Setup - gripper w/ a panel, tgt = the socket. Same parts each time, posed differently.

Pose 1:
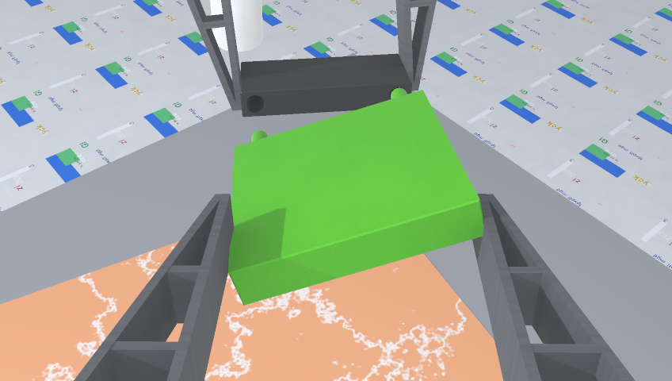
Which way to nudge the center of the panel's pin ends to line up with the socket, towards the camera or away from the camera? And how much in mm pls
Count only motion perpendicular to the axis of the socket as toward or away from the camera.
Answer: Towards, 3.0 mm

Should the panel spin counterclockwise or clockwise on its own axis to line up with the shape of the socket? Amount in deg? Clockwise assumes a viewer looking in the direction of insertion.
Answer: Clockwise, 14.9°

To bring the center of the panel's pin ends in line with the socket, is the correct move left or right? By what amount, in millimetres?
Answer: Right, 0.6 mm

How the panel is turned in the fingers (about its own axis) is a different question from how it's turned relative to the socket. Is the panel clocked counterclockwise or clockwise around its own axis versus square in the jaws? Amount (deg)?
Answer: Counterclockwise, 15.2°
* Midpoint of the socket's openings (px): [327, 100]

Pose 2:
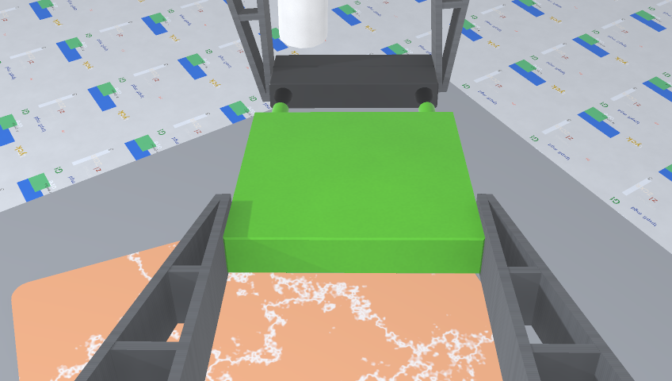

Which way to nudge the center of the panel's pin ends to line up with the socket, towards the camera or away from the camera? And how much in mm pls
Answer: 0.0 mm

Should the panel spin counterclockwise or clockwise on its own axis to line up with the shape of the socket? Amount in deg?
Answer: 0.0°

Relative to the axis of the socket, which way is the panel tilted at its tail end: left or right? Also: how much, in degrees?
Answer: 0.0°

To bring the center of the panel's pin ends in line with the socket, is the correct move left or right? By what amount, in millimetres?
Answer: 0.0 mm

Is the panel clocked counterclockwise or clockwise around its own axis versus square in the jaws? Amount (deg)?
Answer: 0.0°
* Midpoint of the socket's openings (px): [353, 96]

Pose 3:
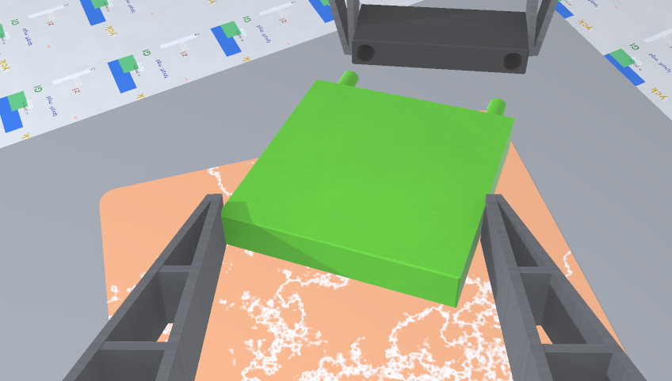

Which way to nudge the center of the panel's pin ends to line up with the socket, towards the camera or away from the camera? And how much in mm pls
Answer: Towards, 3.2 mm

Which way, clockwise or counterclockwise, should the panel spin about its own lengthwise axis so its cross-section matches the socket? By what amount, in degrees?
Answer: 0.0°

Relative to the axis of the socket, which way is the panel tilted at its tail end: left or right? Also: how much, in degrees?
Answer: Left, 12.6°

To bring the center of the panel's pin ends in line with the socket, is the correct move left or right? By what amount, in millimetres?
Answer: Right, 3.9 mm

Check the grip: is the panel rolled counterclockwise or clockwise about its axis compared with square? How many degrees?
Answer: Counterclockwise, 0.5°
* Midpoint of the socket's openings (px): [438, 57]

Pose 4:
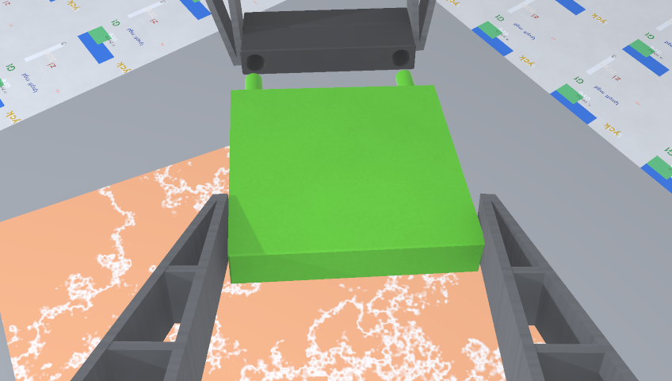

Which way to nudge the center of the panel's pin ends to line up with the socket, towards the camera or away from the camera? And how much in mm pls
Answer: Away, 0.1 mm

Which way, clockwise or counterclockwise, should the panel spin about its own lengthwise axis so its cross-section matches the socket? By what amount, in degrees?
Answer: Counterclockwise, 2.8°

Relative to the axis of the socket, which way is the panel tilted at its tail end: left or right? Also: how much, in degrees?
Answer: Right, 3.1°

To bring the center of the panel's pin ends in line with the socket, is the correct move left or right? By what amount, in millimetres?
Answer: 0.0 mm

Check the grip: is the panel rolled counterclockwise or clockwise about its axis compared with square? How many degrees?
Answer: Clockwise, 3.2°
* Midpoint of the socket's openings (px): [328, 60]

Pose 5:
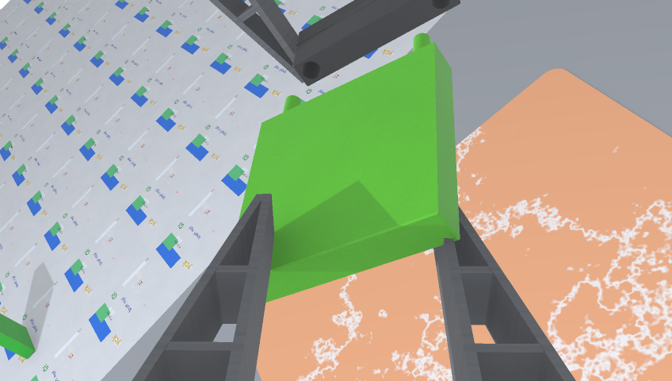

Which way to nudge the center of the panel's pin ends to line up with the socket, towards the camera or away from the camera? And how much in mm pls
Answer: Towards, 7.6 mm

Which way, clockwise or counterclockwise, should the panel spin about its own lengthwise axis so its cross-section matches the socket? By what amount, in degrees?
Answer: Clockwise, 0.2°

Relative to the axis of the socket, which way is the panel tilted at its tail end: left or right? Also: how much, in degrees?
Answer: Left, 2.2°

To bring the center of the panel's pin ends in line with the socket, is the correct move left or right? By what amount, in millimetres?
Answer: Right, 5.6 mm

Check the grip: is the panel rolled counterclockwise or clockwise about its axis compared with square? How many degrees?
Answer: Counterclockwise, 32.0°
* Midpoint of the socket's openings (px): [373, 35]

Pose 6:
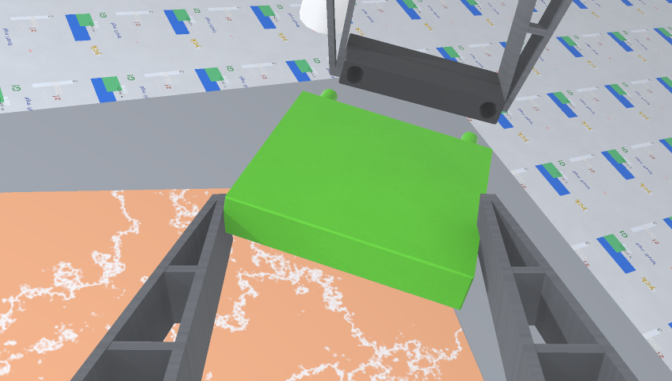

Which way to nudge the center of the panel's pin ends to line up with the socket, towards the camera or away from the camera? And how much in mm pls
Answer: Towards, 1.2 mm

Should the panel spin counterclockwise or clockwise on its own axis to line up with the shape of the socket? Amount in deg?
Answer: Clockwise, 2.2°

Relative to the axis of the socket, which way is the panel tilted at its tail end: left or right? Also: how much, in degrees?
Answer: Left, 9.4°

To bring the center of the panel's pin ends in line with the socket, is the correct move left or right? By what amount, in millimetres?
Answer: Right, 7.6 mm

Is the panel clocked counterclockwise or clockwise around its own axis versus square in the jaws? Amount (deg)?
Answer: Clockwise, 12.7°
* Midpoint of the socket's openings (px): [421, 92]

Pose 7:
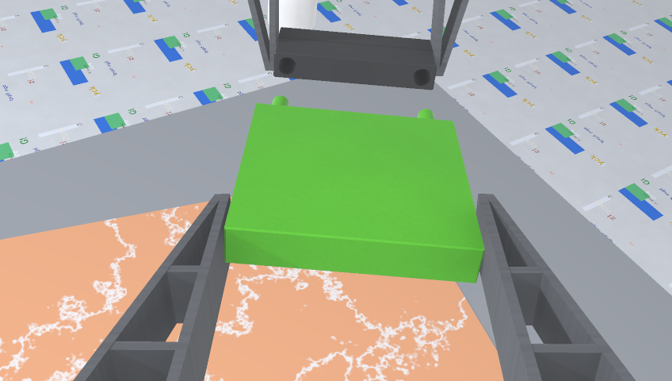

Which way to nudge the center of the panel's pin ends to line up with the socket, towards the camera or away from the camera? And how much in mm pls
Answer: Towards, 3.1 mm

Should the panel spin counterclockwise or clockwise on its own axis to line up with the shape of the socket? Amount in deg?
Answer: Counterclockwise, 0.5°

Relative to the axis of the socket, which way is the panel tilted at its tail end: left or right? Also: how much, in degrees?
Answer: 0.0°

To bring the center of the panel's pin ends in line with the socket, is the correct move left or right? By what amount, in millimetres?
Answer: Right, 0.5 mm

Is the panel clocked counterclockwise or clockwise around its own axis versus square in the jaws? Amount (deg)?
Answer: Clockwise, 5.9°
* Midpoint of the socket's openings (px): [354, 71]

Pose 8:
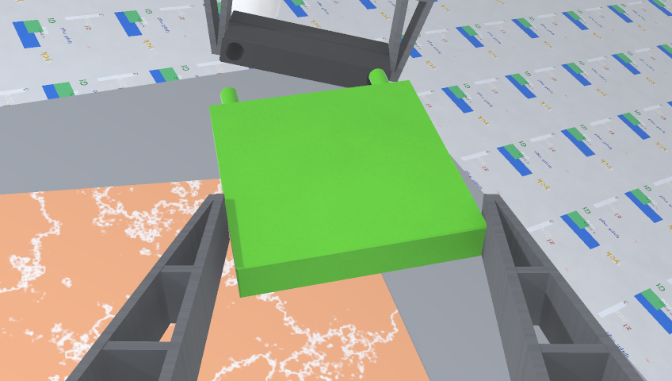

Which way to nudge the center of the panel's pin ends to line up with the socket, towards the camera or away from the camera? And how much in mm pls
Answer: Away, 0.1 mm

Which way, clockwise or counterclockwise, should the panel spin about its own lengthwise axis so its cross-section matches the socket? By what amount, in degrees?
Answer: Clockwise, 12.8°

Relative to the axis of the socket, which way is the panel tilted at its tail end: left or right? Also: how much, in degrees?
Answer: Right, 15.4°

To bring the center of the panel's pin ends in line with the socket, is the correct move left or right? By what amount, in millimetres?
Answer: Left, 0.2 mm

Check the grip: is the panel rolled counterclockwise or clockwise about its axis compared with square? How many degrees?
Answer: Clockwise, 1.2°
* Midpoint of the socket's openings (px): [305, 66]
